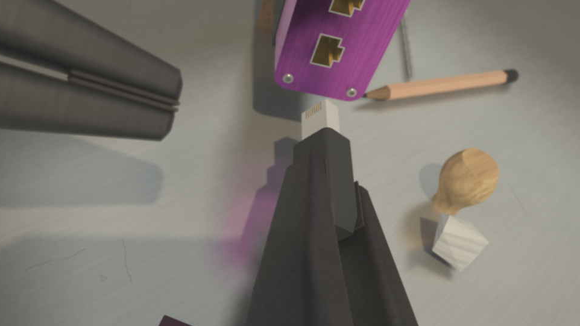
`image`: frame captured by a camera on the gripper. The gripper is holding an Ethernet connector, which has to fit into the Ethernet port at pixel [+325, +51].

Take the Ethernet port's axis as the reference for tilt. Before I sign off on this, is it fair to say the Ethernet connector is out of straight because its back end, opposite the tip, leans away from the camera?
Yes
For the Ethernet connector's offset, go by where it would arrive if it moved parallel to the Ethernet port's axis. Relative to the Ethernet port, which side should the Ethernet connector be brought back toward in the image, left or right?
Right
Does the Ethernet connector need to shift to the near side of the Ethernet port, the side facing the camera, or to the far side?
near
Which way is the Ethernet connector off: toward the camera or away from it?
Away from the camera, 11.4 mm.
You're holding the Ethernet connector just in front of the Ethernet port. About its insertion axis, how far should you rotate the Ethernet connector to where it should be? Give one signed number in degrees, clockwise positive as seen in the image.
-29.7°
